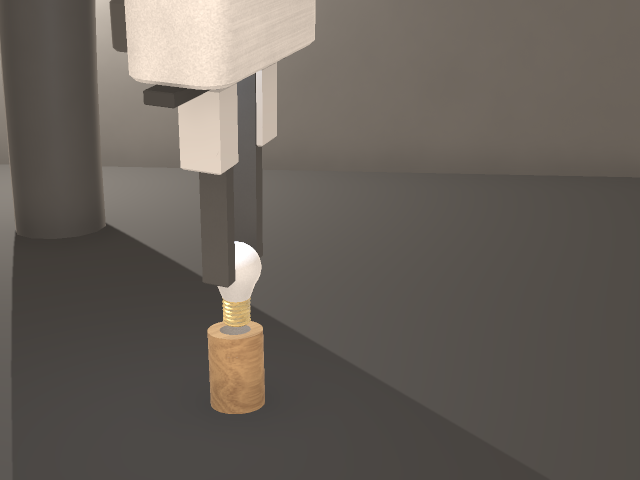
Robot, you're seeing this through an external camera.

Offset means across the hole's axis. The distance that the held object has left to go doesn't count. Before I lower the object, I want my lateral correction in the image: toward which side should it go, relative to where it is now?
The left.
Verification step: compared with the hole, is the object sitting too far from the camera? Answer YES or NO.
YES
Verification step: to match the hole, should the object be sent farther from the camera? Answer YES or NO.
NO
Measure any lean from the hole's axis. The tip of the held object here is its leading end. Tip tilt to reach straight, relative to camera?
8.3° toward the camera.
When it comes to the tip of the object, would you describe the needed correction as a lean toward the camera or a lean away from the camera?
Toward
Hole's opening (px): (235, 329)
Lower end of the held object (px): (236, 321)
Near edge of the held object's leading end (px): (237, 327)
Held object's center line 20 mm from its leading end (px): (236, 284)
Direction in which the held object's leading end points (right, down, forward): [-0.02, 0.92, 0.40]
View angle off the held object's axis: 61.8°
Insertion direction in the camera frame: [0.01, 0.96, 0.26]
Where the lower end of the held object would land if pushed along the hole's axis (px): (236, 326)
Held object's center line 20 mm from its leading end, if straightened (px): (235, 282)
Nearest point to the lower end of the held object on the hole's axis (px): (235, 324)
